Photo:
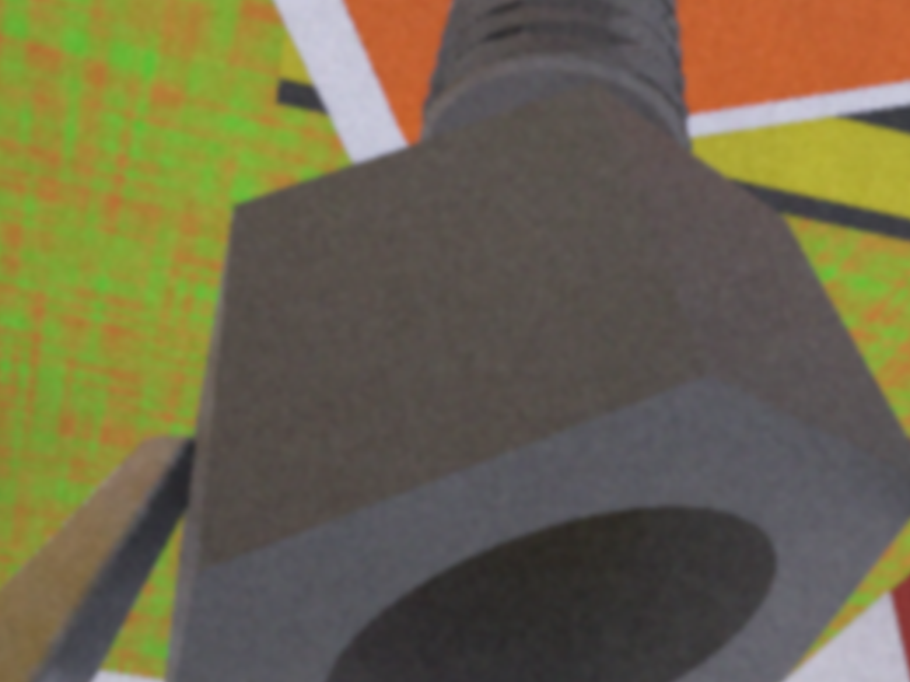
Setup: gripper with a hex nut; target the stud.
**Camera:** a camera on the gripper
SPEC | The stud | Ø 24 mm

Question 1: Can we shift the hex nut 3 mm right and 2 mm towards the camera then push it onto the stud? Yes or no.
No. Swing the hex nut's rear end 15° left, pivoting on its leading end. Then make that move, and guide it straight on.

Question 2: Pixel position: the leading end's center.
(500, 320)

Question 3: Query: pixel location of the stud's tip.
(553, 169)

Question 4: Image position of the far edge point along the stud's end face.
(543, 255)

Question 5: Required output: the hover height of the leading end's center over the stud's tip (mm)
14

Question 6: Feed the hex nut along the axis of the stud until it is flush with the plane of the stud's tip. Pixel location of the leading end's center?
(517, 180)
